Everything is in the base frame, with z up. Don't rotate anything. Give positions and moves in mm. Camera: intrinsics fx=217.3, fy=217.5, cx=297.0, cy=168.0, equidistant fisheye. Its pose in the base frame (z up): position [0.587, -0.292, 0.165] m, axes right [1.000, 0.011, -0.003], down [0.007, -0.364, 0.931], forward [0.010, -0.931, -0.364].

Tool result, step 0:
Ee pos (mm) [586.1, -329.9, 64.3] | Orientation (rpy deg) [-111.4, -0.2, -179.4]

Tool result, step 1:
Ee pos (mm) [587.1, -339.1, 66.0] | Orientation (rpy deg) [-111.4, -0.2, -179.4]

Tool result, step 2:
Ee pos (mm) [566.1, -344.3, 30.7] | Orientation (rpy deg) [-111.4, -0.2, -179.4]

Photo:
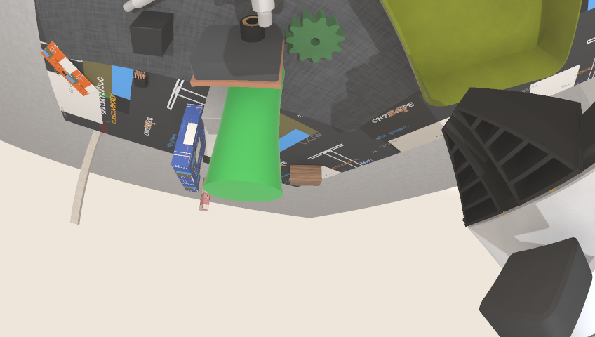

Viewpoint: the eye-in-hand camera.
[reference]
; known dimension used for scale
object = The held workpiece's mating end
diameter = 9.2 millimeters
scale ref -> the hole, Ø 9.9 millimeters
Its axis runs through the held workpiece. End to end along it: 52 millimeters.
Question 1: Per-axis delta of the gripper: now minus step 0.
[-20.0, -14.4, -33.6]
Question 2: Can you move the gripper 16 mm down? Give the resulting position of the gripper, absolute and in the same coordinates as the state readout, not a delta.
[566.1, -344.3, 14.7]
